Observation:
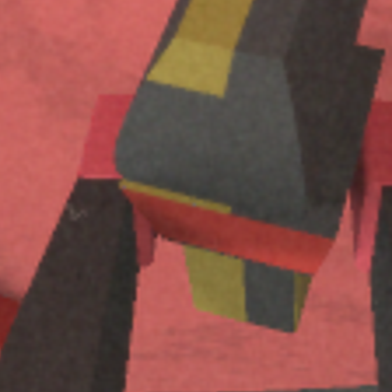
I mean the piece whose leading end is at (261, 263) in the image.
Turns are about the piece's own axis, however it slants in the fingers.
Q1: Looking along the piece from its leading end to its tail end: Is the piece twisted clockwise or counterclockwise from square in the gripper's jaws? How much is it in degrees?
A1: Counterclockwise, 15°
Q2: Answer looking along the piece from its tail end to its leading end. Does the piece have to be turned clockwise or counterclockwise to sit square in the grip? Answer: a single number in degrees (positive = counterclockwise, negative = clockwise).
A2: 15
